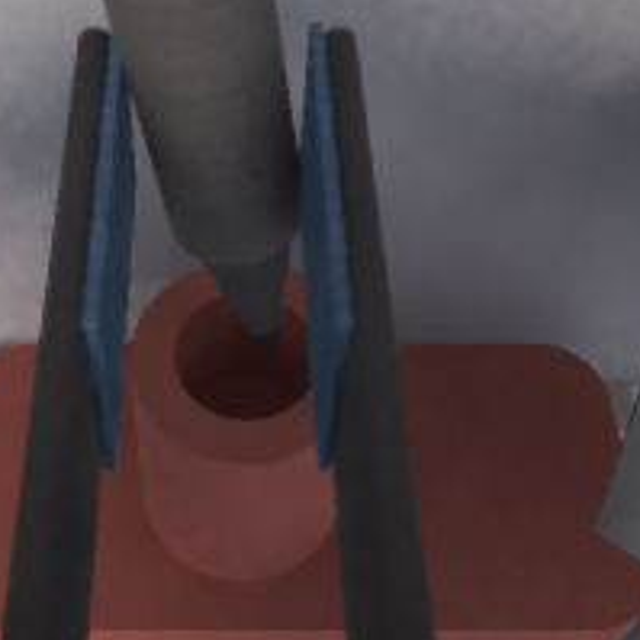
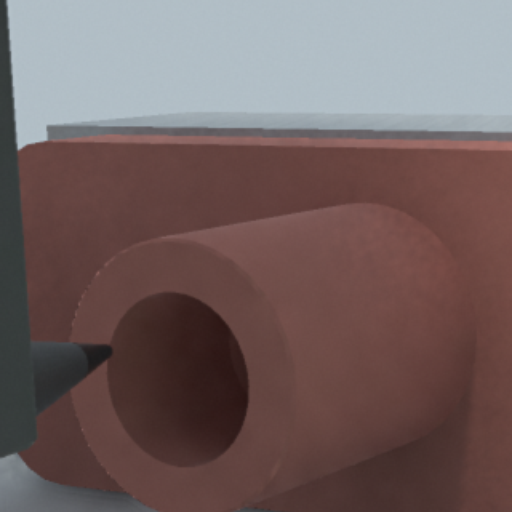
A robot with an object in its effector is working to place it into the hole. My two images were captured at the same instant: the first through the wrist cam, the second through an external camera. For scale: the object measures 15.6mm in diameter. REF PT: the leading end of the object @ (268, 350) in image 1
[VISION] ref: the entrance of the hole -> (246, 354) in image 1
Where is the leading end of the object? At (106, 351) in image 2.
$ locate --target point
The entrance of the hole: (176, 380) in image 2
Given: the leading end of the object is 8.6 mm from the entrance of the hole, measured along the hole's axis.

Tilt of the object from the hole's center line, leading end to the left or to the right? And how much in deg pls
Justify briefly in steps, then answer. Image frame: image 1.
Leading end at (268, 350)
50 mm back along its center line: (209, 86)
If it were straight, that would be at (286, 84)
The difference has a component of 76.6 px to the left
At about 10.0 px/mm, that's 76.6 / 10.0 = 7.7 mm
Its tail end leans asin(7.7 / 50) = 9° that way, so its leading end points to the right
So: Right, 9 deg
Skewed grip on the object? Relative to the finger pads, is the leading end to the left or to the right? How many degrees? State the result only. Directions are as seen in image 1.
Right, 9 deg
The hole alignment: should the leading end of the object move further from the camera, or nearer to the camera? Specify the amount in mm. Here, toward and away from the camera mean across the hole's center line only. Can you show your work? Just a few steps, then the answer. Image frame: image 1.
Image 1: leading end at (268, 350), hole at (246, 354)
Image 2: leading end at (106, 351), hole at (176, 380)
Let g be the gap along the axis, d the offset away from image 1's camera, and s the offset to the right in image 1
s ≈ 3.0 mm
In image 1 it looks 0.6 mm out along the axis: 0.52 g + 0.85 d - 0.02 s = 0.6
In image 2 it looks -5.2 mm across the axis (down is positive): 0.94 d - 0.35 s = -5.2
Solving: g = 8.5 mm, d = -4.4 mm
So: Further, 4.4 mm
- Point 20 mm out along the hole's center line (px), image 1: (249, 271)
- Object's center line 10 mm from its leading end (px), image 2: (56, 367)
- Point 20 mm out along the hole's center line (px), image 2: (57, 413)
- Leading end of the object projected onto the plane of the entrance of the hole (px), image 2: (156, 338)
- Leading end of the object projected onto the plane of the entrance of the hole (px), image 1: (266, 383)
